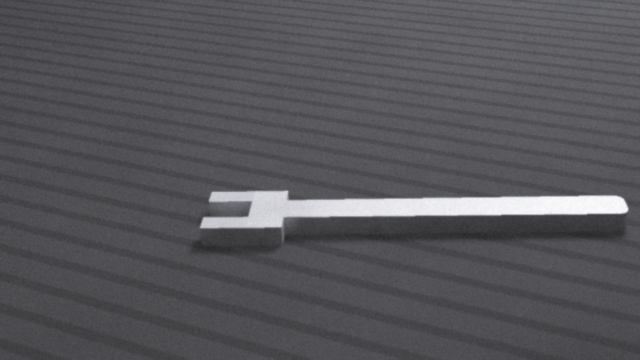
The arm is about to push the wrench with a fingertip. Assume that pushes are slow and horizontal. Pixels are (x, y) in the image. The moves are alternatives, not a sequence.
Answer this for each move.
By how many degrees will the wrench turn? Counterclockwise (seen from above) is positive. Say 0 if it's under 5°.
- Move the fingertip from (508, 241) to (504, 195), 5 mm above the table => 19
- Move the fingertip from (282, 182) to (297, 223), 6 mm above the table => 17
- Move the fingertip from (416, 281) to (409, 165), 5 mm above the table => 42
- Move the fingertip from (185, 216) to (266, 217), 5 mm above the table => 0
